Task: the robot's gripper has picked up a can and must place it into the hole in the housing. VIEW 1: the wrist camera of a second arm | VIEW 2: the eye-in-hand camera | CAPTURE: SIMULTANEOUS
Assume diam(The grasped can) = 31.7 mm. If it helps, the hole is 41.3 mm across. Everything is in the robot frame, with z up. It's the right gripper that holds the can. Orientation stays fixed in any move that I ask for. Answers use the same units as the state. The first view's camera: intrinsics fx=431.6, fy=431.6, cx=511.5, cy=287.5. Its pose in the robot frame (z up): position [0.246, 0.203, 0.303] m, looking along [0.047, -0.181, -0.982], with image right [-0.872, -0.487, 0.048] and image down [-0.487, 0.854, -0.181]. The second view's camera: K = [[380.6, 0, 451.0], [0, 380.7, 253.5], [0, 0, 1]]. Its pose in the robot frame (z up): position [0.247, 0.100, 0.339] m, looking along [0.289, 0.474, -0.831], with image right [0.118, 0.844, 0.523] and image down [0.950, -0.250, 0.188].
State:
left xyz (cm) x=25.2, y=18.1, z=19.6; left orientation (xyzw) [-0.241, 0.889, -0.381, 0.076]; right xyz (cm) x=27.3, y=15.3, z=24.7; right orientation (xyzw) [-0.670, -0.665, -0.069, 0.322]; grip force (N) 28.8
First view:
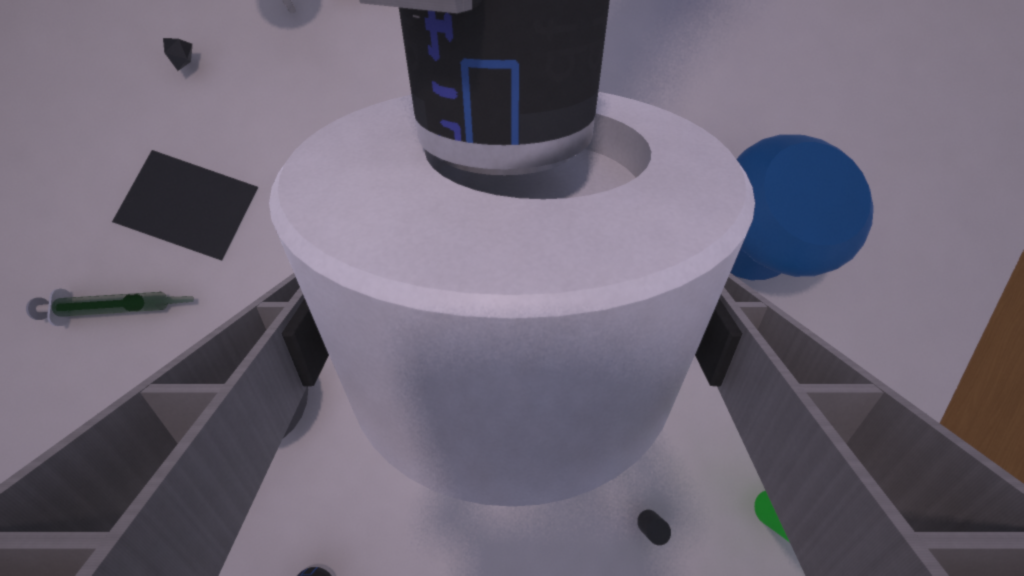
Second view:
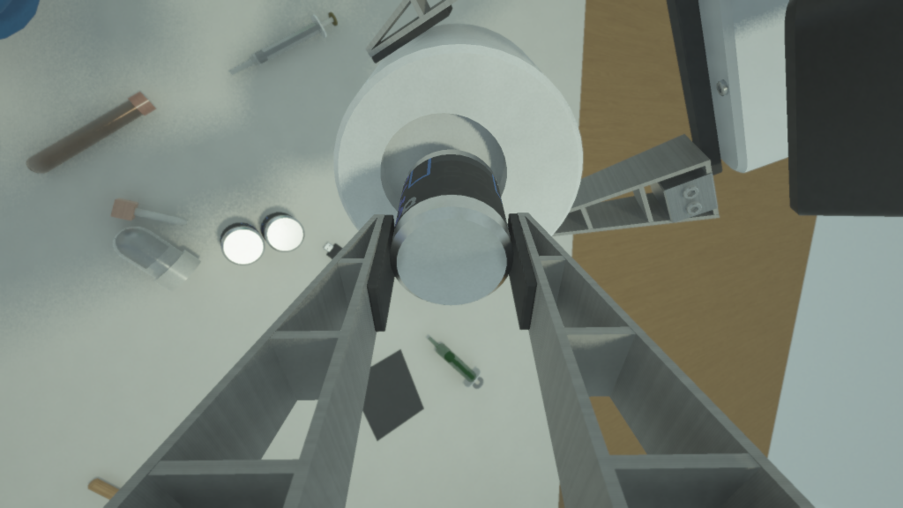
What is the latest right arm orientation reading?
[-0.670, -0.665, -0.069, 0.322]
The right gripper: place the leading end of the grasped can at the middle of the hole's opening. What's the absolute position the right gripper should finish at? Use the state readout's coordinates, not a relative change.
x=26.8, y=15.1, z=24.8
